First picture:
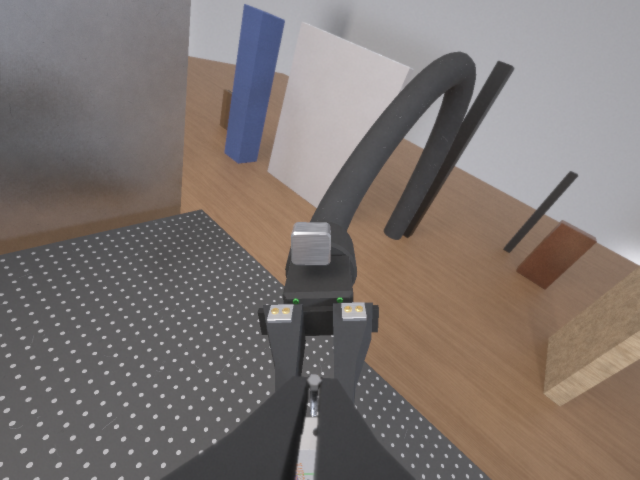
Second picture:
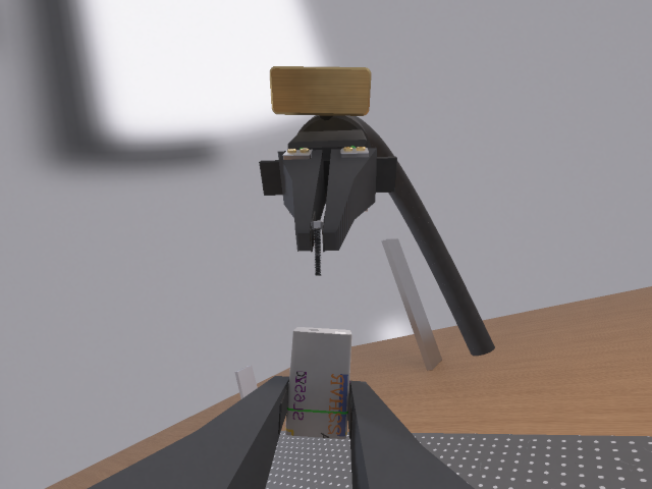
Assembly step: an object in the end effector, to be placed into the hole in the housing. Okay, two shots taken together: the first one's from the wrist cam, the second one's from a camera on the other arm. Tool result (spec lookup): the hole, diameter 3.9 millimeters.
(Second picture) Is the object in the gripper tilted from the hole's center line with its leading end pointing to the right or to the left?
right
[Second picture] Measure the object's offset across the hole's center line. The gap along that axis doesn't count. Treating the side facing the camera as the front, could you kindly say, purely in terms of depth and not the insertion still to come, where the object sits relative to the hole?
Behind it
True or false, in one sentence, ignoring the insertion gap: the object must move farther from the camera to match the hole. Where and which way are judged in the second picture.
False, it must not move farther from the camera.
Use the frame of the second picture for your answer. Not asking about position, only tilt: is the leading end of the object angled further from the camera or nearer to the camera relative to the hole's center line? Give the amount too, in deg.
further, 3°
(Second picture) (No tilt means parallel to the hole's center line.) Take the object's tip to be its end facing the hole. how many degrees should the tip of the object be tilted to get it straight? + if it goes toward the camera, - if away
+3°
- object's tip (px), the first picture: [313, 413]
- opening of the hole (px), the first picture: [316, 431]
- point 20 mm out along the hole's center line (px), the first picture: [314, 409]
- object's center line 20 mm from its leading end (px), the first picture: [314, 383]
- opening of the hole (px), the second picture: [313, 330]
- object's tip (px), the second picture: [317, 276]
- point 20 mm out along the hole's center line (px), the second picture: [317, 277]
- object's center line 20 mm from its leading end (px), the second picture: [317, 226]
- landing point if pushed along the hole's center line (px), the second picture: [314, 329]
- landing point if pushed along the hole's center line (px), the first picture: [316, 436]
